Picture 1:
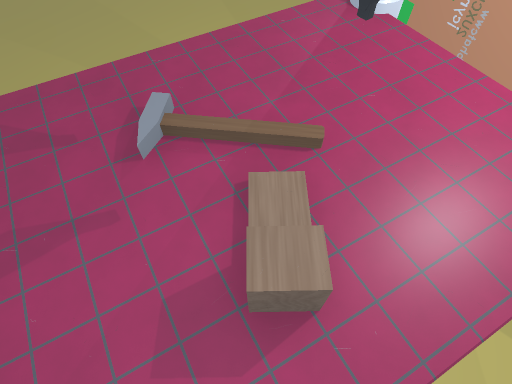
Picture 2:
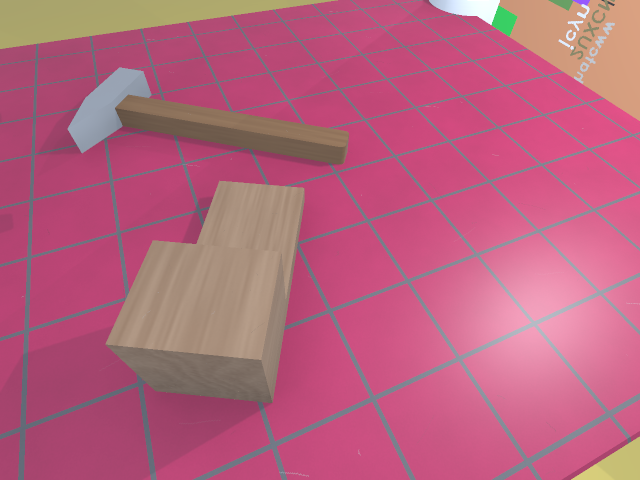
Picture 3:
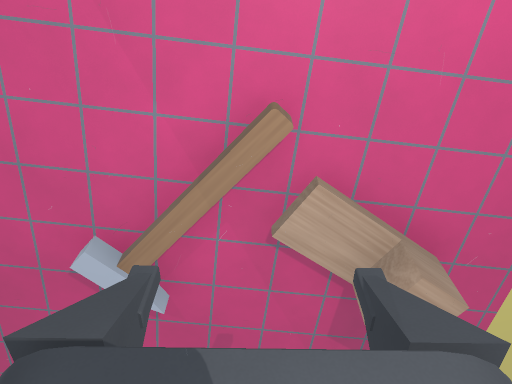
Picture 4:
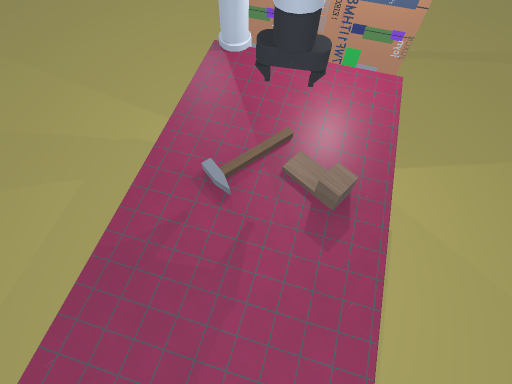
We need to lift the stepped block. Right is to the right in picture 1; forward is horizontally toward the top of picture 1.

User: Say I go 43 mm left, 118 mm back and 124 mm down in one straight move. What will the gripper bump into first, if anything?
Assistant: The stepped block
